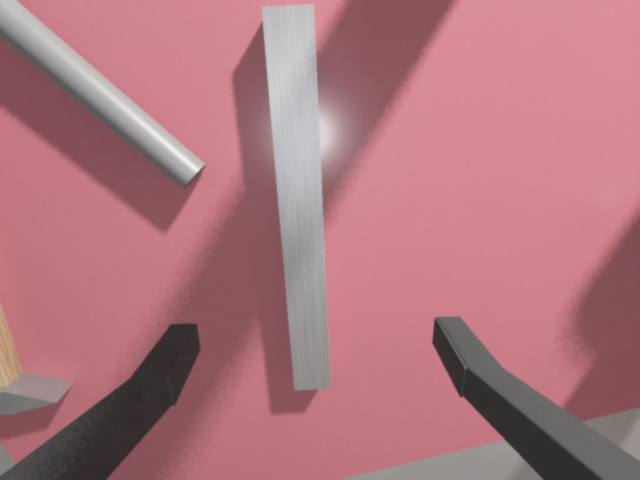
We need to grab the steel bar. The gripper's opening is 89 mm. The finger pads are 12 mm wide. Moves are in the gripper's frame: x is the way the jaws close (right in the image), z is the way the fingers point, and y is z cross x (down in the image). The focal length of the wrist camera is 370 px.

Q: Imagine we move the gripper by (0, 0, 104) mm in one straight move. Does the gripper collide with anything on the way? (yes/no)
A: no
